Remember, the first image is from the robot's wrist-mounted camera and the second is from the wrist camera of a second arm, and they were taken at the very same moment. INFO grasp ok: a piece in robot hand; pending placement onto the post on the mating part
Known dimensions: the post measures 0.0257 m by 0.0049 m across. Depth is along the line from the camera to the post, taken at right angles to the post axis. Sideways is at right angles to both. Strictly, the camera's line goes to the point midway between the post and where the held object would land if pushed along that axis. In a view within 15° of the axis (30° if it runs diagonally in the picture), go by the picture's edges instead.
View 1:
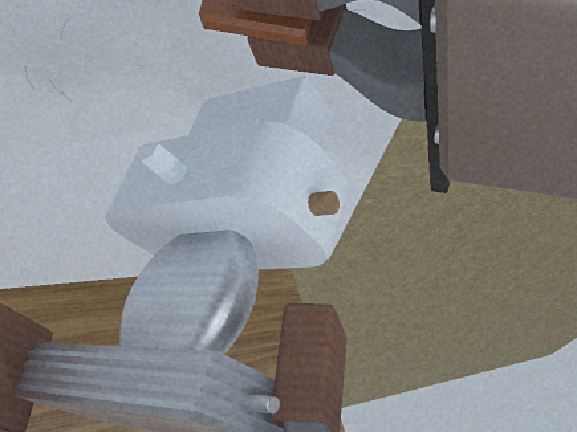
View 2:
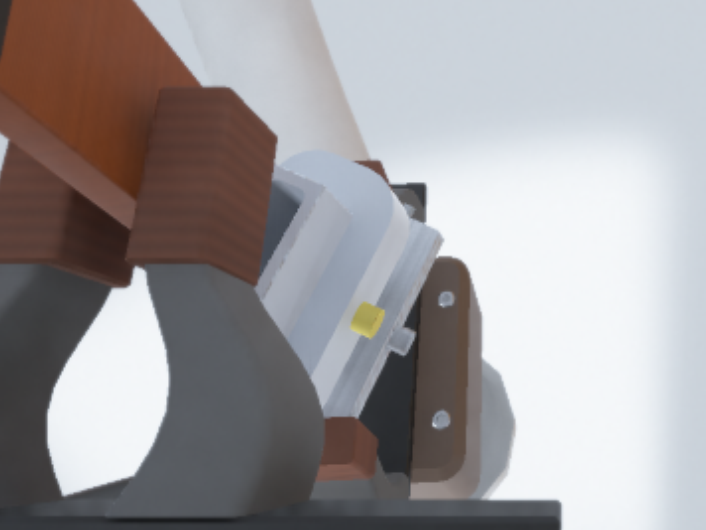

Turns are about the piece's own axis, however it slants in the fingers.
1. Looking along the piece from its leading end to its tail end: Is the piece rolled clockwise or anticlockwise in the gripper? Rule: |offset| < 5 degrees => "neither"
clockwise
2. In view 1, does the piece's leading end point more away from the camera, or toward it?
away
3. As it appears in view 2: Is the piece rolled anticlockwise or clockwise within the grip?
clockwise
